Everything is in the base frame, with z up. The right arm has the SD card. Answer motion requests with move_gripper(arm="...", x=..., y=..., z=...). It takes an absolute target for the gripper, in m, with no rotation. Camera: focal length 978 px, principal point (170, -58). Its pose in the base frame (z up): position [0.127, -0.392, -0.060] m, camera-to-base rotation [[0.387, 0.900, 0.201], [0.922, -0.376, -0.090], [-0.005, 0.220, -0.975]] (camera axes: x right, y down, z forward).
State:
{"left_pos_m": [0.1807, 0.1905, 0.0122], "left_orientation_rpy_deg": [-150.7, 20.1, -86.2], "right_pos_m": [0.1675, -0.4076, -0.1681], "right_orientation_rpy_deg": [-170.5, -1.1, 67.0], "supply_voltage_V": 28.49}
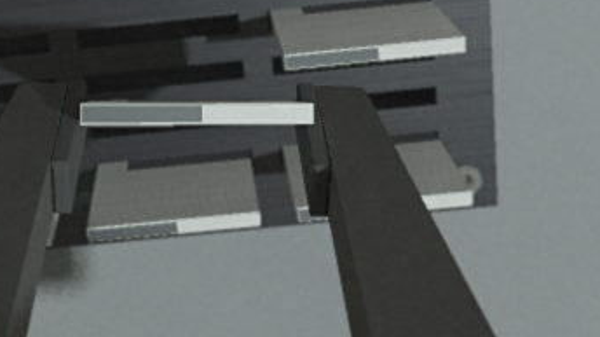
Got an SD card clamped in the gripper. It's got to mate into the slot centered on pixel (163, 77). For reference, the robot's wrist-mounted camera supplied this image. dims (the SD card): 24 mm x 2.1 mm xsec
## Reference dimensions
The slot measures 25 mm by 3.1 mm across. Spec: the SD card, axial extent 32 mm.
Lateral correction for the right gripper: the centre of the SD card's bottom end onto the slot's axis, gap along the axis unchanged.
move_gripper(arm="right", x=0.1690, y=-0.4112, z=-0.1681)
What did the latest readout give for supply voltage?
28.49 V
